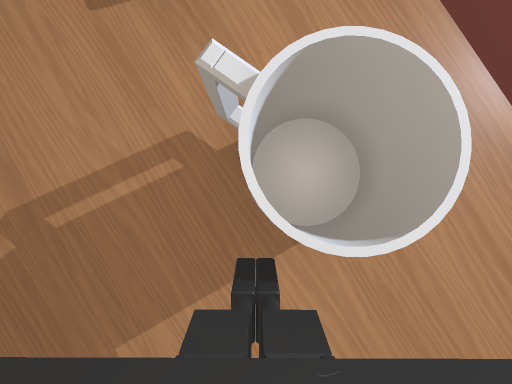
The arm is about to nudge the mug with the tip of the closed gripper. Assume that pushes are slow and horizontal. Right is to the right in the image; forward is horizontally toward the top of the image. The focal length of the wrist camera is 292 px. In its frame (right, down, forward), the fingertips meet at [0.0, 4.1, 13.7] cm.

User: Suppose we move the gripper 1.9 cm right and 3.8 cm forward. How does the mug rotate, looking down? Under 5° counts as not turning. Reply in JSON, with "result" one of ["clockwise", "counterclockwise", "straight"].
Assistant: {"result": "straight"}

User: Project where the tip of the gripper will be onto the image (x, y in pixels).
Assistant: [295, 198]

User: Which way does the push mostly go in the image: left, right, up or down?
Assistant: up

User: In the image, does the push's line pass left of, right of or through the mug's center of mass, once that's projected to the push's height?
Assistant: Through it

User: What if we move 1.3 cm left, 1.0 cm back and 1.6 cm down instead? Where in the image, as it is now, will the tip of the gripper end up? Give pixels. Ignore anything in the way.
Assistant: [229, 291]

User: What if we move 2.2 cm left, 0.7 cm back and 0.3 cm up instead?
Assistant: [207, 294]

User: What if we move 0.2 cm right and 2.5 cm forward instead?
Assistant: [260, 225]

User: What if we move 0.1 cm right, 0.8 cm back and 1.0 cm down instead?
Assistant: [257, 288]

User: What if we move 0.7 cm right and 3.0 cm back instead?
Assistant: [271, 344]

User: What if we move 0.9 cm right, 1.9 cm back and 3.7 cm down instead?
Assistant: [270, 295]

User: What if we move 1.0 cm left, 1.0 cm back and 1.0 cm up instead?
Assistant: [233, 308]

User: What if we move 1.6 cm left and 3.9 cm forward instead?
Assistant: [221, 196]
